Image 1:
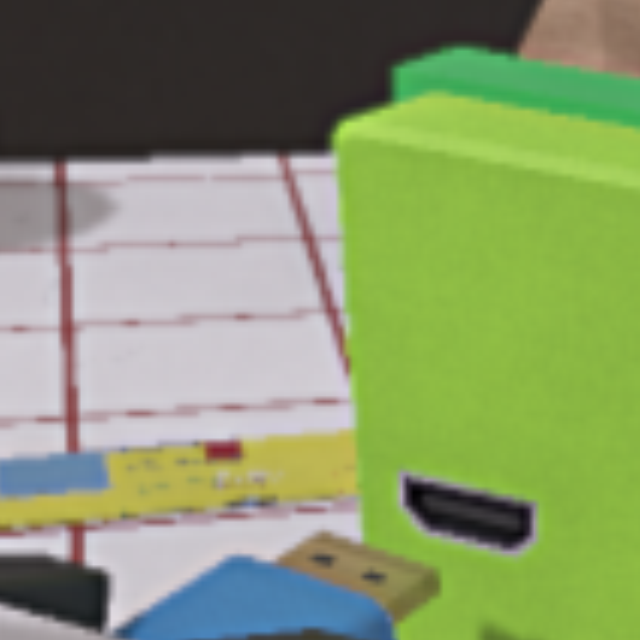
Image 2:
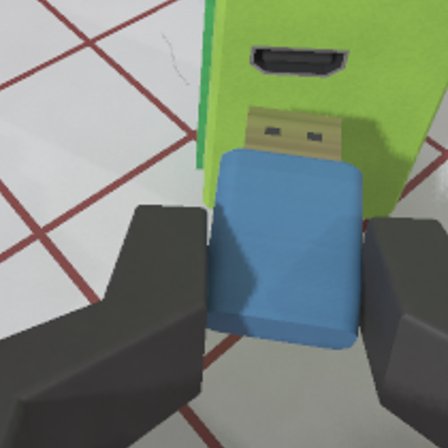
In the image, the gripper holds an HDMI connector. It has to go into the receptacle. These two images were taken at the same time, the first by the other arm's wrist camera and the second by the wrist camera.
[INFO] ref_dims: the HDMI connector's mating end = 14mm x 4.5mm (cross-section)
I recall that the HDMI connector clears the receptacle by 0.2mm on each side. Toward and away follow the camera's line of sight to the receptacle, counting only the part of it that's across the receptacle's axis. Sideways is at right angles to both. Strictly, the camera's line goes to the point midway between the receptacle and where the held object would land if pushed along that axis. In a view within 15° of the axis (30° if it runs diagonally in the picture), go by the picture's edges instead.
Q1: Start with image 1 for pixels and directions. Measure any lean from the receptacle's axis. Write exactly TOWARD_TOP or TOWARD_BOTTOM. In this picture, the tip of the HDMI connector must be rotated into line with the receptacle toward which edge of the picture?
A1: TOWARD_BOTTOM
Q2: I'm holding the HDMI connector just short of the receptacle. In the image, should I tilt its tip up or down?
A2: Down
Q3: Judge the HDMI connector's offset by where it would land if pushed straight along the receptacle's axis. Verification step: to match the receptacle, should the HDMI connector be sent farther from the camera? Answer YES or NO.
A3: NO
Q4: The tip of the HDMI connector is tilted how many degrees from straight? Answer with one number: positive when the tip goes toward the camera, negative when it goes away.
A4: +10°
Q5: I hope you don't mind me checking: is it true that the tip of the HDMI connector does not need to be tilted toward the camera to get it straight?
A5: Yes
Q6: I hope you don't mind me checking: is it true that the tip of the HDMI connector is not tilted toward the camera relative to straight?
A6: No
